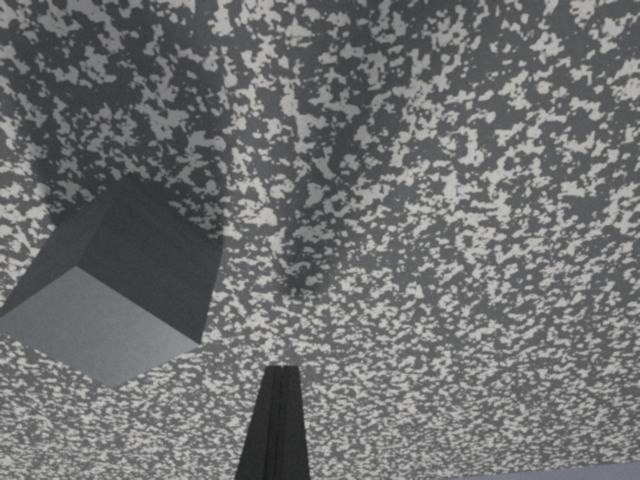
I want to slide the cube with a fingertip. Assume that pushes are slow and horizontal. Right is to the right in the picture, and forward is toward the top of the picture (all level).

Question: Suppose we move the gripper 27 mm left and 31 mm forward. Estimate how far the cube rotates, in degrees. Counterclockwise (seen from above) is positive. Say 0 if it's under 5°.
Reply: 0

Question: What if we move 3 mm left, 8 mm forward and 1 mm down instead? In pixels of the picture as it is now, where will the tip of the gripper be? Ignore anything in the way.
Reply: (271, 351)

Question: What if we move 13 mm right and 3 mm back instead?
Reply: (329, 376)
